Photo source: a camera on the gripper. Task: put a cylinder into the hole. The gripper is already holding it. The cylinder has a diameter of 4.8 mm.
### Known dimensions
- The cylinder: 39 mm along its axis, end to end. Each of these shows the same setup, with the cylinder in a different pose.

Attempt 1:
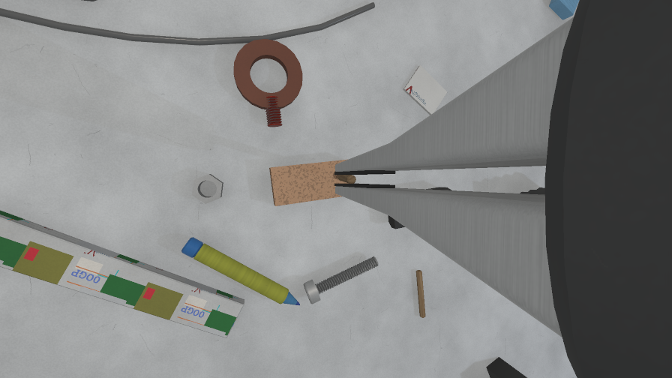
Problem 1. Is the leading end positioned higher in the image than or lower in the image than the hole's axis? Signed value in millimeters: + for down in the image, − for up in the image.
1.4

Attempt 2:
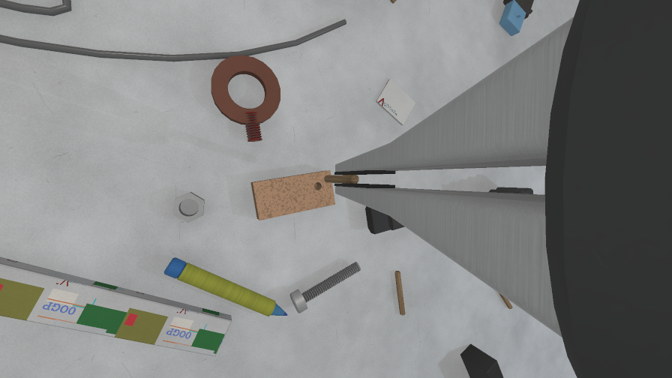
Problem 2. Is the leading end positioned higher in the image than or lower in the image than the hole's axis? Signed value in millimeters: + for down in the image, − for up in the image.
-5.2

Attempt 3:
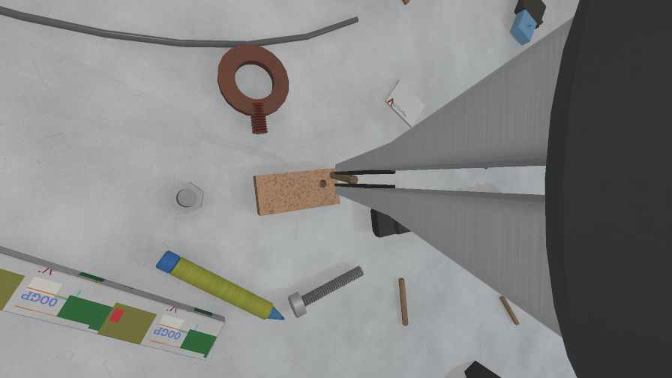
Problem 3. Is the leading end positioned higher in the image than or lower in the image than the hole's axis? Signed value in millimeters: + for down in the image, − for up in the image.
-5.5

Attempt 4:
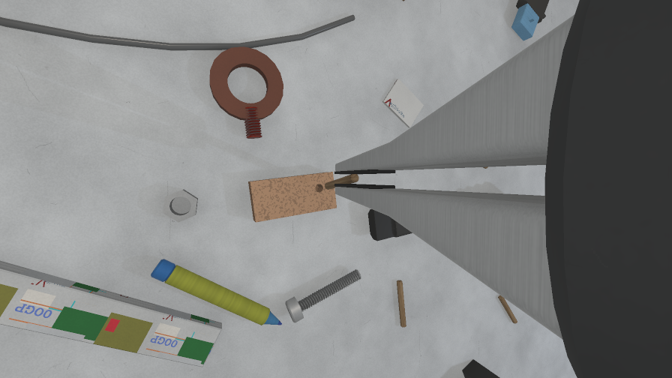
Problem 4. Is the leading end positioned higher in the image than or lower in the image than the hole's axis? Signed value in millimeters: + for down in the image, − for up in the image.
-1.8

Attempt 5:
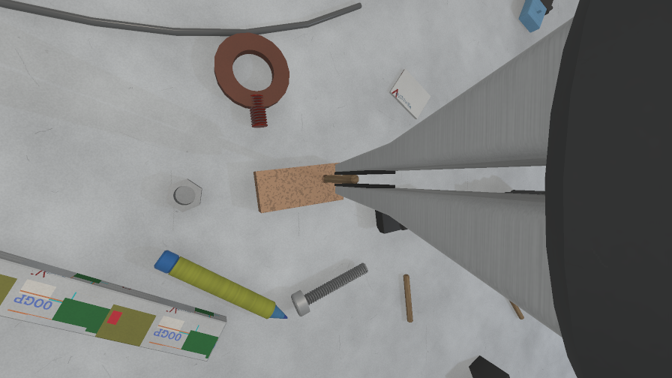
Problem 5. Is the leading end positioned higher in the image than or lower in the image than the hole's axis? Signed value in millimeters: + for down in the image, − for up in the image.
0.0

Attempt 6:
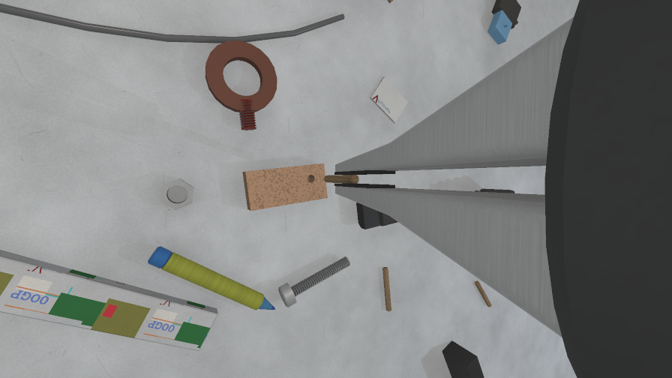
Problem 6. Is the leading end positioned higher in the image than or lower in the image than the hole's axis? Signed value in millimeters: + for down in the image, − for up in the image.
-0.1

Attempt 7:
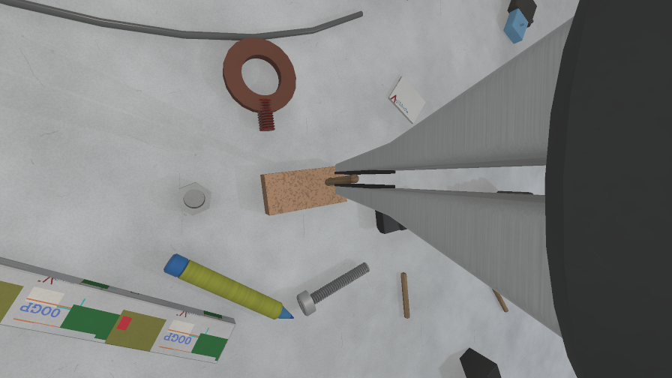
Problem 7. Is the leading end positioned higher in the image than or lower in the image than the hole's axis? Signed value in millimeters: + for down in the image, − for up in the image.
0.6
